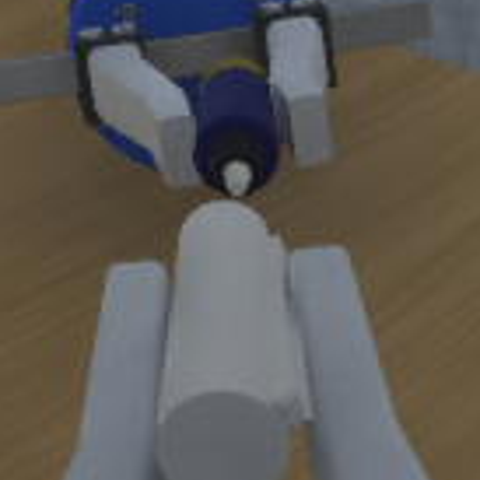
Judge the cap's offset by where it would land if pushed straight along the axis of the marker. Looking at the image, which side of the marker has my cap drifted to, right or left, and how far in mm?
Left, 2 mm
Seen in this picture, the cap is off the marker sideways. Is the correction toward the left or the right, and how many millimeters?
Toward the right, 2 mm
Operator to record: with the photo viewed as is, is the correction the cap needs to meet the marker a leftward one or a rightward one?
Rightward
